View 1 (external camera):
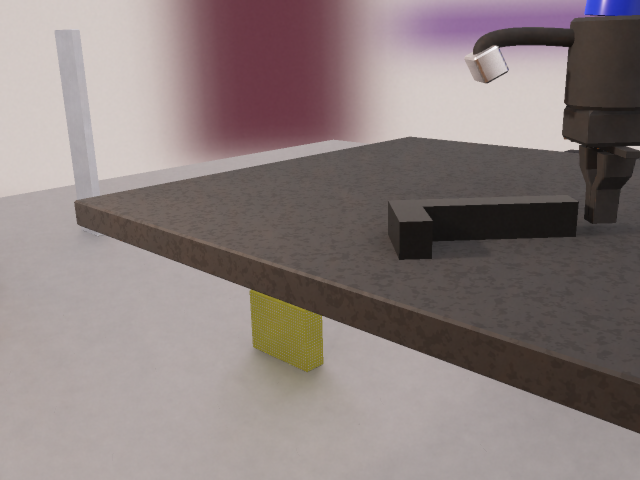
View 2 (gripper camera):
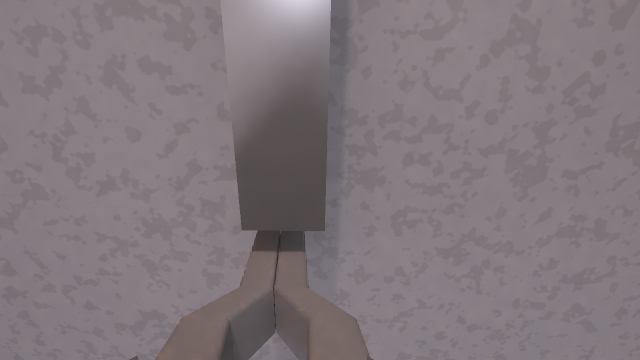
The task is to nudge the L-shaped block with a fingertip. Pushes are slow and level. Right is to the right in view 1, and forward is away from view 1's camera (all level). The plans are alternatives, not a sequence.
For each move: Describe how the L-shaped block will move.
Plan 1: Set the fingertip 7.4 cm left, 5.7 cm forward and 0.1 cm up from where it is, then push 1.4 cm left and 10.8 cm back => It slides, and turns clockwise by about 45° (seen from above).
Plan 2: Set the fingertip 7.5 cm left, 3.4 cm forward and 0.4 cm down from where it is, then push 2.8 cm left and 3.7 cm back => It slides, and turns clockwise by about 10° (seen from above).
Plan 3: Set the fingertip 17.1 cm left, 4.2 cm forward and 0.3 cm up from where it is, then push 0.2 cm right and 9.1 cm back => It slides, and turns counterclockwise by about 35° (seen from above).
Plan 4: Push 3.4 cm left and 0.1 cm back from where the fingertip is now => It slides along with almost no turn.
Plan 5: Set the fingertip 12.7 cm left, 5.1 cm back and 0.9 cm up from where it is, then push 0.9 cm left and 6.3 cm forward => It slides, and turns clockwise by about 20° (seen from above).
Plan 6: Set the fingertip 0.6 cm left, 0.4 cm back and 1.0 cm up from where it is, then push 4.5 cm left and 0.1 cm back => It slides along with almost no turn.
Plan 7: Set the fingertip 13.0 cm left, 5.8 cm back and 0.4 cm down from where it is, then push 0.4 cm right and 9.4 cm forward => It slides, and turns clockwise by about 25° (seen from above).
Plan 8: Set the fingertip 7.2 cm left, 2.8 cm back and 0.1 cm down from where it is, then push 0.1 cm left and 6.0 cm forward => It slides, and turns counterclockwise by about 35° (seen from above).
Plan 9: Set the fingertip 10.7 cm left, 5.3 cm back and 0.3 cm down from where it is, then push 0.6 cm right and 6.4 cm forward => It slides, and turns counterclockwise by about 10° (seen from above).
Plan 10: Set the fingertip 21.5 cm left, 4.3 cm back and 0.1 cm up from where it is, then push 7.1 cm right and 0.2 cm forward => It slides, and turns counterclockwise by about 10° (seen from above).
